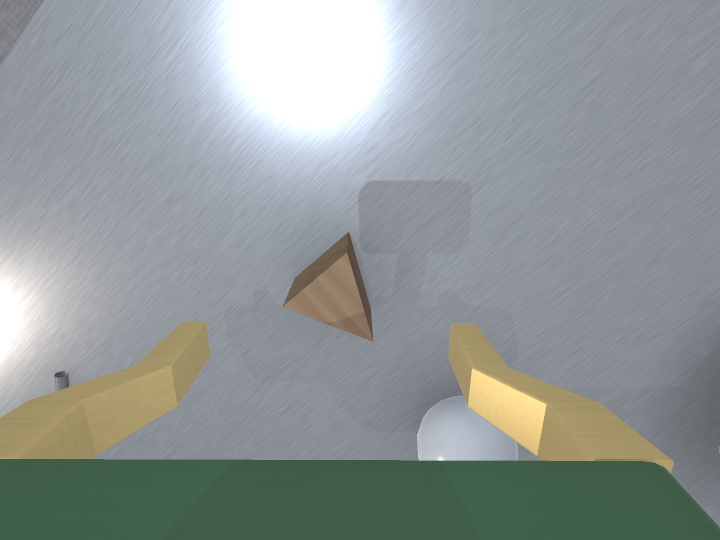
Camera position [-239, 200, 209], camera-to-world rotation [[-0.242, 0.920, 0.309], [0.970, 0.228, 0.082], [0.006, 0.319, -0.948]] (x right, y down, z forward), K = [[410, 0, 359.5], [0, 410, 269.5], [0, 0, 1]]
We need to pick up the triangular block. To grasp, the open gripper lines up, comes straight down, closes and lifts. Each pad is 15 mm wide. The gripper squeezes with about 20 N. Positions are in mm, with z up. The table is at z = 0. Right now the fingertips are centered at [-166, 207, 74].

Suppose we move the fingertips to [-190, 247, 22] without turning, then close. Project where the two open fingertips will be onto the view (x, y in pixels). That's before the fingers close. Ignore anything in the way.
[335, 259] and [520, 261]

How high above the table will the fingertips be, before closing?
22 mm

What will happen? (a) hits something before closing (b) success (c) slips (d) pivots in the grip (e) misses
a

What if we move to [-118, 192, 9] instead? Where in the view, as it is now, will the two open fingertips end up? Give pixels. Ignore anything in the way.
[209, 352] and [370, 352]

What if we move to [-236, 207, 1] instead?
[278, 141] and [462, 143]

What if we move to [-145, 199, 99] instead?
[145, 426] and [419, 427]

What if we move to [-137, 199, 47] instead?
[202, 362] and [399, 363]

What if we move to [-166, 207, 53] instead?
[225, 315] and [438, 316]

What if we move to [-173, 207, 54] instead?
[226, 301] and [444, 303]

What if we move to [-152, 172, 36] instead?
[154, 308] and [348, 309]
